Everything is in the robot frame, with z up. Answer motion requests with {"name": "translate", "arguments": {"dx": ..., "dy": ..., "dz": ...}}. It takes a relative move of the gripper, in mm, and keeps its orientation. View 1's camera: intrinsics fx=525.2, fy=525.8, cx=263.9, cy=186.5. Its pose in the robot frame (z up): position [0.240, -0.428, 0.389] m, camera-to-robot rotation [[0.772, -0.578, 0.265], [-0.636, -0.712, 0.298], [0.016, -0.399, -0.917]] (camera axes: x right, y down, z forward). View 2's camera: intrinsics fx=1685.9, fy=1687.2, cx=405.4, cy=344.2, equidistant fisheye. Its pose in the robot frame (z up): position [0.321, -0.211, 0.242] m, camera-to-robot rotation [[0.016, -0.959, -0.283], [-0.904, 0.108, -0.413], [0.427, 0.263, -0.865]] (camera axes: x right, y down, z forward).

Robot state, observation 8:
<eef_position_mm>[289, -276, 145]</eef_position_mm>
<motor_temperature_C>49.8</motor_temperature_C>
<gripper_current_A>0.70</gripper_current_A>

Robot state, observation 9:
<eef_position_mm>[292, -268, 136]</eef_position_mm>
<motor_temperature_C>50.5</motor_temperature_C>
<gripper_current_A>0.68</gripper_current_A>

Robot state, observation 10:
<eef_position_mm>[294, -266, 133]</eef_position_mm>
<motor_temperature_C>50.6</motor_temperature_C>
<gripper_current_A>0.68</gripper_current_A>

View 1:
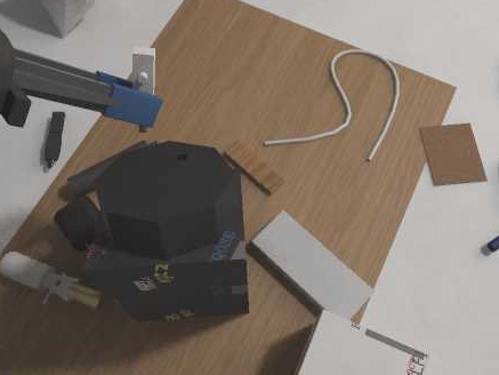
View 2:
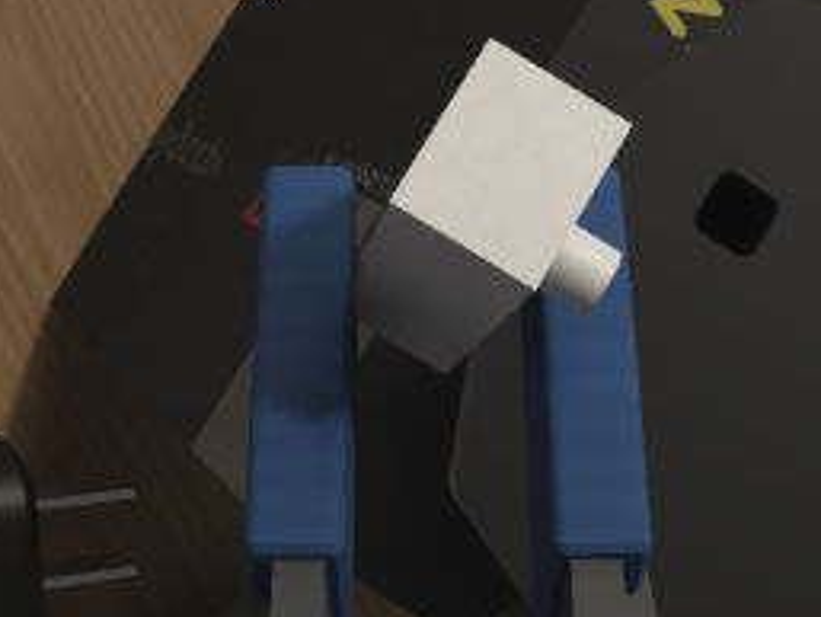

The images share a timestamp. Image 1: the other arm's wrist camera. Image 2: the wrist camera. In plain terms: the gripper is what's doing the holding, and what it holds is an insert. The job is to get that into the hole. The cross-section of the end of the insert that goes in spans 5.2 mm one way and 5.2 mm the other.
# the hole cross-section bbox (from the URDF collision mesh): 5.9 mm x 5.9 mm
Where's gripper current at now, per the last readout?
0.68 A
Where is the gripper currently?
[294, -266, 133]
